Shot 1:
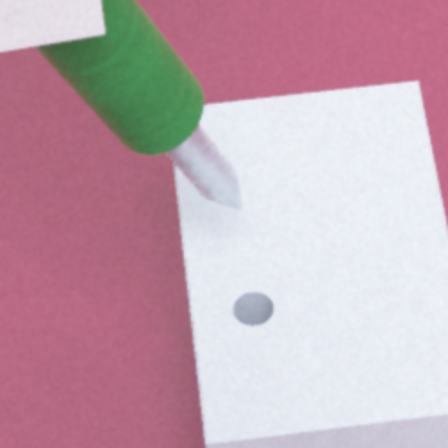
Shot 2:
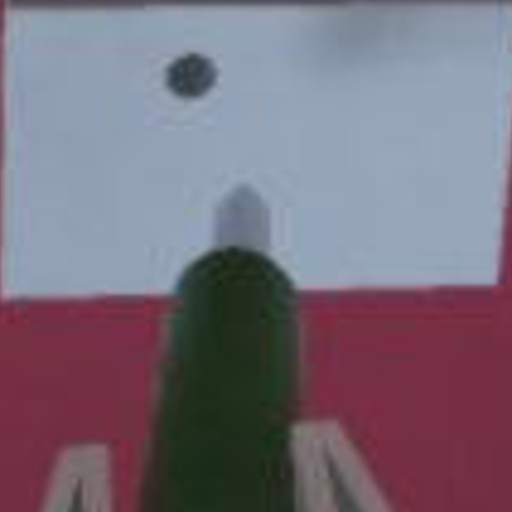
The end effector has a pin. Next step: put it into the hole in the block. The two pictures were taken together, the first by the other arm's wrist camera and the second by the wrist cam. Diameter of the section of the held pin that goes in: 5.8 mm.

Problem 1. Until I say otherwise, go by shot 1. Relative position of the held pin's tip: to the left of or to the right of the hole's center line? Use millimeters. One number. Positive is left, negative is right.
0.3
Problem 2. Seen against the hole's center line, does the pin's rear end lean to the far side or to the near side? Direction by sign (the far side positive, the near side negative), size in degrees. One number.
-10
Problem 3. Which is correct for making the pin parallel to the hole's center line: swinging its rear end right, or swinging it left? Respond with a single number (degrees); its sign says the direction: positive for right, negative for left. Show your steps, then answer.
Tip at [240, 207]
30 mm back along its center line: [156, 108]
If it were straight, that would be at [222, 60]
The difference has a component of 70.9 px left
At about 8.04 px/mm, that's 70.9 / 8.04 = 8.8 mm
Its rear end leans asin(8.8 / 30) = 17° that way, so its tip points right
So: 17
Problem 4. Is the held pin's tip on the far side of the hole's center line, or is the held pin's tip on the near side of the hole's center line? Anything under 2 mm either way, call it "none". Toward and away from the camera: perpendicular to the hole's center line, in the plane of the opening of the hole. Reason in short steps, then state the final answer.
Shot 1: tip at [240, 207], hole at [253, 308]
Shot 2: tip at [245, 186], hole at [191, 76]
Let g be the gap along the axis, d the offset away from shot 1's camera, and s the offset to the right in shot 1
s ≈ -0.3 mm
In shot 1 it looks 14.1 mm out along the axis: 0.57 g + 0.82 d = 14.1
In shot 2 it looks 4.0 mm across the axis (right is positive): 0.98 d - 0.19 s = 4.0
Solving: g = 18.9 mm, d = 4.0 mm
So: Far side
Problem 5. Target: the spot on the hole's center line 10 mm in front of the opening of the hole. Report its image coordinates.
[248, 268]
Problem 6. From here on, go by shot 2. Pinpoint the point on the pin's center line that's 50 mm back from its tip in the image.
[225, 439]
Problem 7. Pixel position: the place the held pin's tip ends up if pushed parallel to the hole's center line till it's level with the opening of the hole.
[225, 74]
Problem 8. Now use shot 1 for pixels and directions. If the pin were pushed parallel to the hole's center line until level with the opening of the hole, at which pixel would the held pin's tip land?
[249, 286]
